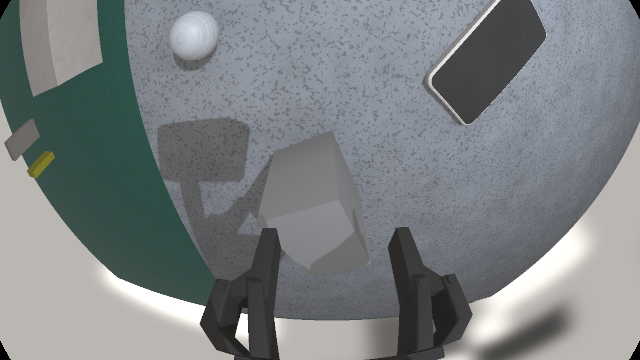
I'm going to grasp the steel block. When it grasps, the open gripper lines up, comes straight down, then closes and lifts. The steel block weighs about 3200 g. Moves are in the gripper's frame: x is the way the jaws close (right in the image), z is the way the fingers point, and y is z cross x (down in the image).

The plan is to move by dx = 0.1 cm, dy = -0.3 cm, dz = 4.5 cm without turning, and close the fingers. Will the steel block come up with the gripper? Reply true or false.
false

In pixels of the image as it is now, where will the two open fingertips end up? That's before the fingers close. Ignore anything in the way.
(288, 179) and (379, 180)

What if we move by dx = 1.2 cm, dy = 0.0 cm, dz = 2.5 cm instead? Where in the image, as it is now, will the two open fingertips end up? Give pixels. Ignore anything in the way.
(302, 204) and (400, 204)

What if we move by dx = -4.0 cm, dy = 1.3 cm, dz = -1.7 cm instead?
(211, 270) and (317, 278)
